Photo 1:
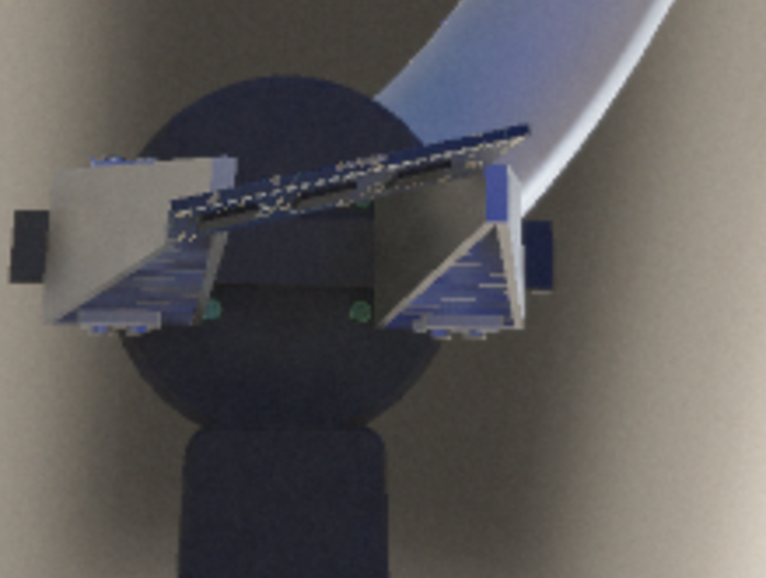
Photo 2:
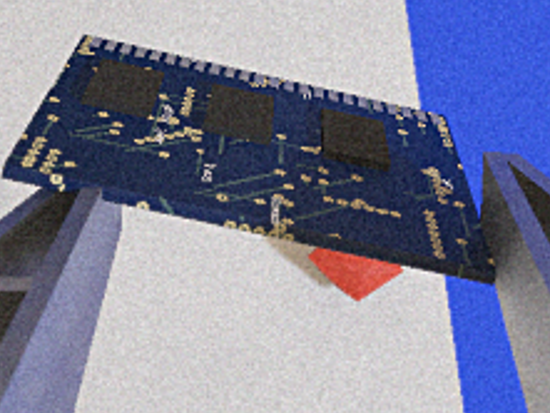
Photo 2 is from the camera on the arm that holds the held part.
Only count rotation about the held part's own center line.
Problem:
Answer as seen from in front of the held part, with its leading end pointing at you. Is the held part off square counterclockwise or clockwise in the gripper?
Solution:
Counterclockwise
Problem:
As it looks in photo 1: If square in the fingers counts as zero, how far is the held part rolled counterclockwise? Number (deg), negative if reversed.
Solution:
+13
